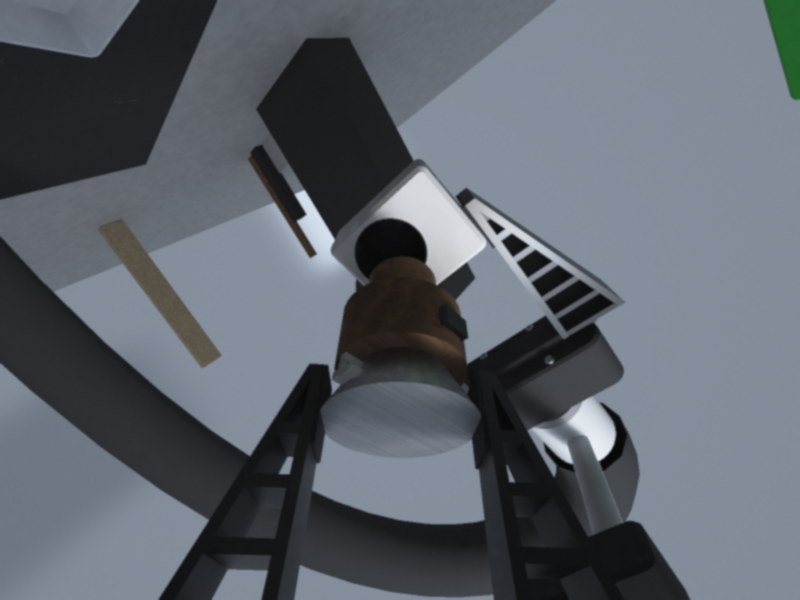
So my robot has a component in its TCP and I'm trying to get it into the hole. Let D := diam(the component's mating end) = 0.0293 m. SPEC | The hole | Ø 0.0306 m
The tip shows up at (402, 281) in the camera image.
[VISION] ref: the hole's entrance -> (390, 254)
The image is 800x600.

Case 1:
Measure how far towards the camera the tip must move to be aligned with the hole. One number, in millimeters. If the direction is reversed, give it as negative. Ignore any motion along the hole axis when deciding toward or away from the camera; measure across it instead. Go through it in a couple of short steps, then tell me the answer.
Tip at (402, 281), hole at (390, 254)
Gap along the axis ≈ 5.2 mm
Pushed straight in, it lands at (402, 276)
Its miss has a component of 21.7 px away from the camera
Scale that way ≈ 2.07 px/mm
Offset = 21.7 / 2.07 = 10.5 mm
=> +10.5
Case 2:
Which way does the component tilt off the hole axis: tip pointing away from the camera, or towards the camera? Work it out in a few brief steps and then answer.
If it were straight, the component would be seen about 25° from end-on
It's seen about 43° from end-on
Its tail end leans 43 - 25 = 18° away from the camera, so its tip points towards the camera
=> Towards
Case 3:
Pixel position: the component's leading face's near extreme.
(403, 256)
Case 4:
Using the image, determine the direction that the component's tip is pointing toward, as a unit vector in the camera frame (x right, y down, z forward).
[0.02, -0.72, 0.70]
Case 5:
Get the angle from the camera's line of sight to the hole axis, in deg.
21°
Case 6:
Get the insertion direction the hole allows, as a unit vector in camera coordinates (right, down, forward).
[0.01, -0.46, 0.89]
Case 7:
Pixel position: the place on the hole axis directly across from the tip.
(390, 258)
